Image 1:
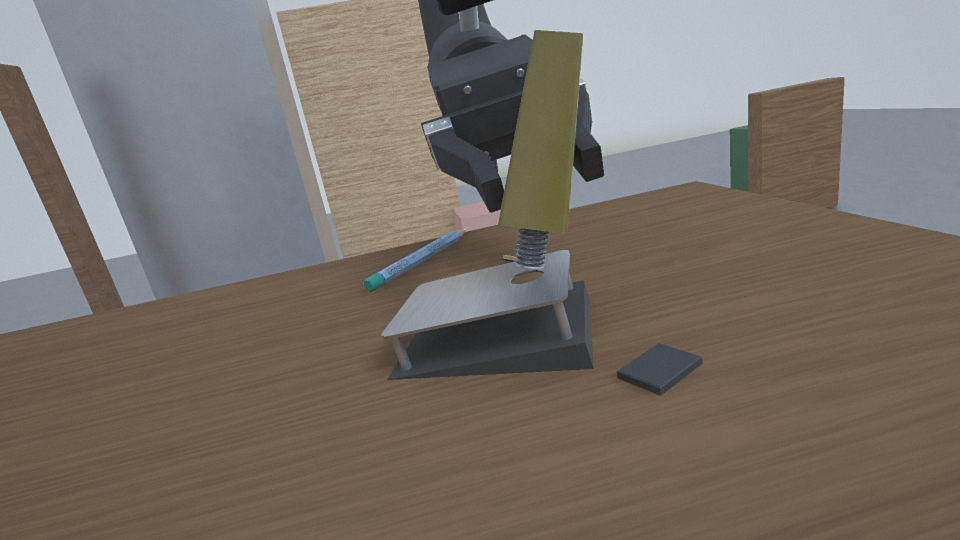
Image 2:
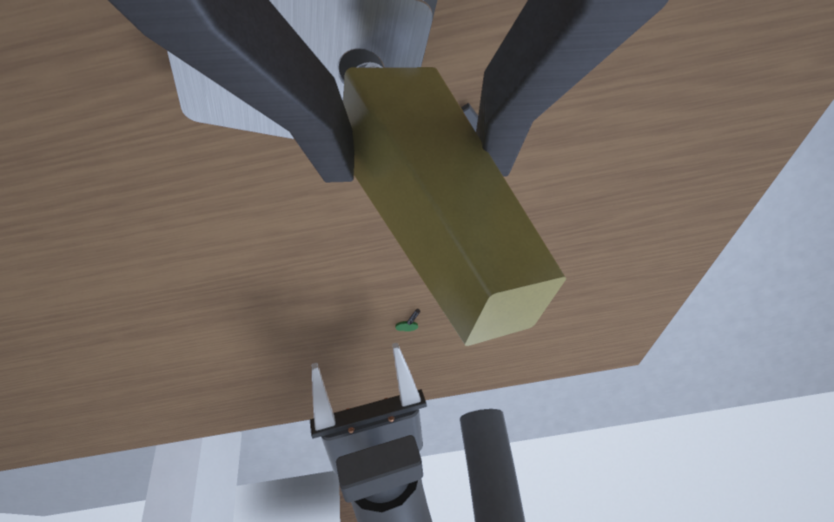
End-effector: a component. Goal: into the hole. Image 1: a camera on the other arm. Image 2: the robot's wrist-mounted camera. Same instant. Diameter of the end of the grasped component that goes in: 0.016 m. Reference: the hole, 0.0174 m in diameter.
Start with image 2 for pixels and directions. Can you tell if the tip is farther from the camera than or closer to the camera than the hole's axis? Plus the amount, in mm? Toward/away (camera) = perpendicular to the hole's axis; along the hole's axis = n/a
farther, 0.1 mm
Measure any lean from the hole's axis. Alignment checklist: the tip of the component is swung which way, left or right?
left
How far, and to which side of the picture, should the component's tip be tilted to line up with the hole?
22° to the right
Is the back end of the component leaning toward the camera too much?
Yes
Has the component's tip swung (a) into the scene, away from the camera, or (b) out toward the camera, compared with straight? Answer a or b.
a
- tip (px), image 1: [529, 265]
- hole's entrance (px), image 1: [526, 276]
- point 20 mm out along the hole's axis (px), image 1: [516, 240]
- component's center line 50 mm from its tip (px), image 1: [542, 166]
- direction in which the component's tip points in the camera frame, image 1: [-0.10, 0.96, 0.25]
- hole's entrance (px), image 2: [361, 71]
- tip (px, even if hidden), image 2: [367, 81]
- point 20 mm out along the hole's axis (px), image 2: [356, 103]
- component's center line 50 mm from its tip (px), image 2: [418, 163]
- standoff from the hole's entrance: 5.5 mm
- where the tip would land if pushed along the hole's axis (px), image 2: [368, 73]
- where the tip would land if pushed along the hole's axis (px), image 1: [532, 275]
